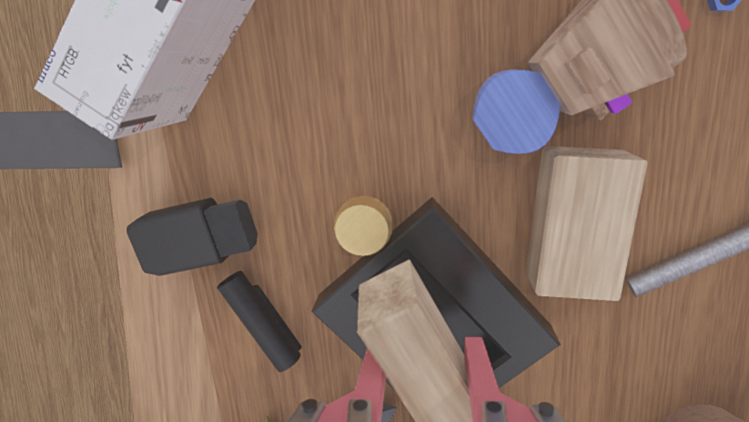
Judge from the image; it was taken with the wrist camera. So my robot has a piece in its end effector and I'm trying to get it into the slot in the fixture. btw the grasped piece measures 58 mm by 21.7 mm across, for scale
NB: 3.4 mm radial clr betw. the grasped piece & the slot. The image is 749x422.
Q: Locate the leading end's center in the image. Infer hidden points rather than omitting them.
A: (418, 328)

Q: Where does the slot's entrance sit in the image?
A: (432, 326)

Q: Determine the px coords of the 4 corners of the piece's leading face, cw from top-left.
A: (362, 284), (408, 261), (469, 368), (427, 388)

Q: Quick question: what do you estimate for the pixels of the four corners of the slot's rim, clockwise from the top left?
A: (356, 295), (405, 254), (505, 356), (456, 392)

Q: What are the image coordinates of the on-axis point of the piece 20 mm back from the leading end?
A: (423, 358)

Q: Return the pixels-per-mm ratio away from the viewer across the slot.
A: 2.0

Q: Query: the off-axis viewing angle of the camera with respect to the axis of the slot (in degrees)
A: 30.9

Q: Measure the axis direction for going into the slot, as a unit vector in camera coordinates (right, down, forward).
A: [0.05, -0.29, 0.95]

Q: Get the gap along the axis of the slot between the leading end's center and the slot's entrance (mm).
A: 14.1

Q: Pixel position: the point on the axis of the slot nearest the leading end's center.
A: (432, 344)

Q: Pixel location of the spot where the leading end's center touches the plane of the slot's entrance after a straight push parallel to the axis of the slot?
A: (418, 310)

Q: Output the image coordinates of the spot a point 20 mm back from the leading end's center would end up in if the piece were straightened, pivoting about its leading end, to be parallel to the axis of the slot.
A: (417, 357)

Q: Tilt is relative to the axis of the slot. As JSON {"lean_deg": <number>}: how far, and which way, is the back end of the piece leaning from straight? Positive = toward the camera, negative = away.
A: {"lean_deg": -1.6}

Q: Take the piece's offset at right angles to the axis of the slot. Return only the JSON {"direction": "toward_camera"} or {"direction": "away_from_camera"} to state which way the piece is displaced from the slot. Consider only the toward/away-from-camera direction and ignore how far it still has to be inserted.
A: {"direction": "toward_camera"}

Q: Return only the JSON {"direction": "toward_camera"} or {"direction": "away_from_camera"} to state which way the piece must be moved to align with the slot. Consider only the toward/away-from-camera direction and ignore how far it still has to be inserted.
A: {"direction": "away_from_camera"}

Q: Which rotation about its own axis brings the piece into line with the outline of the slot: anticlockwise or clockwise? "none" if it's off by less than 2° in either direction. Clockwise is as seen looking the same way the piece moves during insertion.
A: Anticlockwise

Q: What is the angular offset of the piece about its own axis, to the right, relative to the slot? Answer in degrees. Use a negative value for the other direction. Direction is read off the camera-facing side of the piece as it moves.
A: 15.0

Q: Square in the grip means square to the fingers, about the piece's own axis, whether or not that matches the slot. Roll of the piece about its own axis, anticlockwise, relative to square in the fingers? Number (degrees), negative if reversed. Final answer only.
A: 26.4

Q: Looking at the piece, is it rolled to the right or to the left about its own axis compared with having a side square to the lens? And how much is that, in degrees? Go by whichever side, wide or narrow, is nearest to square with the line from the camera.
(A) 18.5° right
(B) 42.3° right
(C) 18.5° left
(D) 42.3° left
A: C
